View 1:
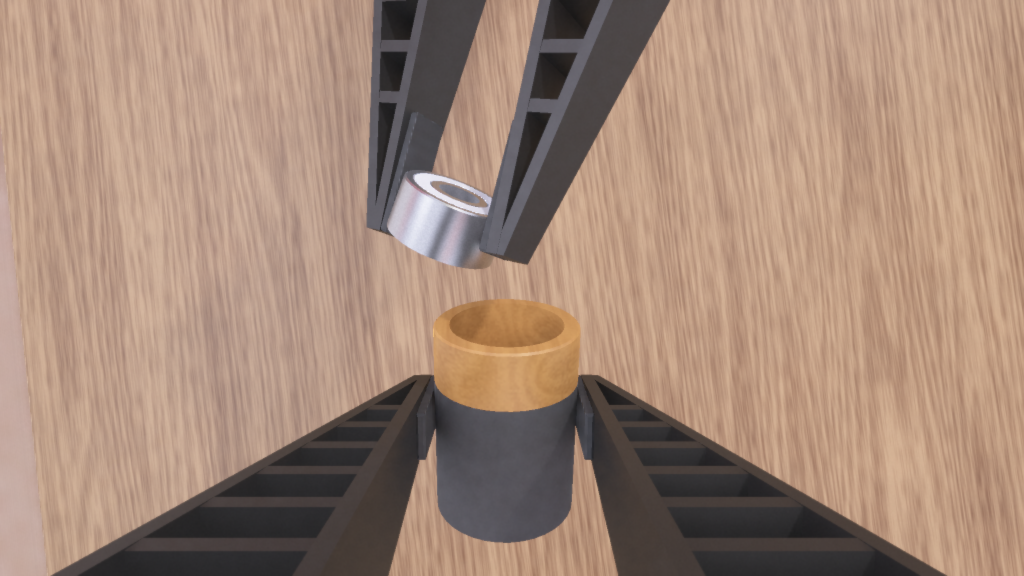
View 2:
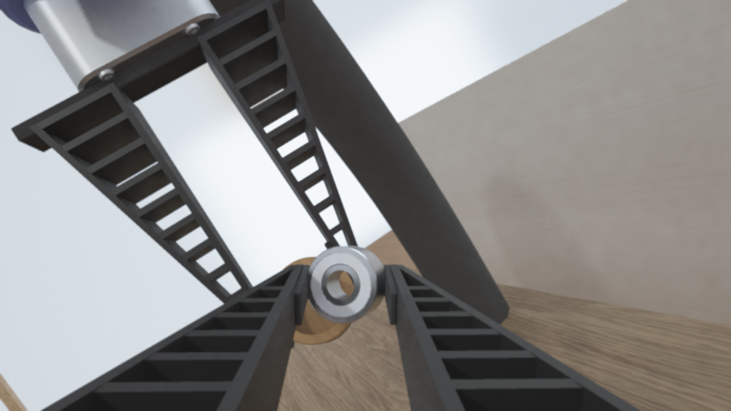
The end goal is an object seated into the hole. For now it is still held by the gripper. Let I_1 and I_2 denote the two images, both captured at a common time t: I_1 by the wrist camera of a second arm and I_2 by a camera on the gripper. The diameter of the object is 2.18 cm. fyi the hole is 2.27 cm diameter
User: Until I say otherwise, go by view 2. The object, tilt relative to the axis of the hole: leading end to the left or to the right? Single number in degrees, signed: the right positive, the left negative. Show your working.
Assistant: Leading end at (352, 281)
10 mm back along its center line: (340, 284)
If it were straight, that would be at (352, 277)
The difference has a component of 11.3 px to the left
At about 3.53 px/mm, that's 11.3 / 3.53 = 3.2 mm
Its tail end leans asin(3.2 / 10) = 19° that way, so its leading end points to the right
Final answer: 19

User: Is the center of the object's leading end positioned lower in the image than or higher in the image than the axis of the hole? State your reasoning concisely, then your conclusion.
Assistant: Leading end at (352, 281), hole at (312, 299)
Gap along the axis ≈ 15.3 mm
Pushed straight in, it lands at (352, 286)
Its miss has a component of 12.7 px toward the top of the picture
Scale that way ≈ 3.04 px/mm
Offset = 12.7 / 3.04 = 4.2 mm
Final answer: higher

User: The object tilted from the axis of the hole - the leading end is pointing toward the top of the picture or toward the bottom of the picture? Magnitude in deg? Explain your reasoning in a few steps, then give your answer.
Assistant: Leading end at (352, 281)
10 mm back along its center line: (340, 284)
If it were straight, that would be at (352, 277)
The difference has a component of 6.6 px toward the bottom of the picture
At about 3.55 px/mm, that's 6.6 / 3.55 = 1.9 mm
Its tail end leans asin(1.9 / 10) = 11° that way, so its leading end points toward the top of the picture
Final answer: up, 11°
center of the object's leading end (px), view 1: (440, 241)
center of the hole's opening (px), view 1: (506, 323)
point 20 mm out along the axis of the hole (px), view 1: (508, 224)
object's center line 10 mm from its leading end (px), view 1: (458, 195)
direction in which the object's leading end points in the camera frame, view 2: [0.30, 0.08, 0.95]
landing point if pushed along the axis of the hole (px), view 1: (441, 315)
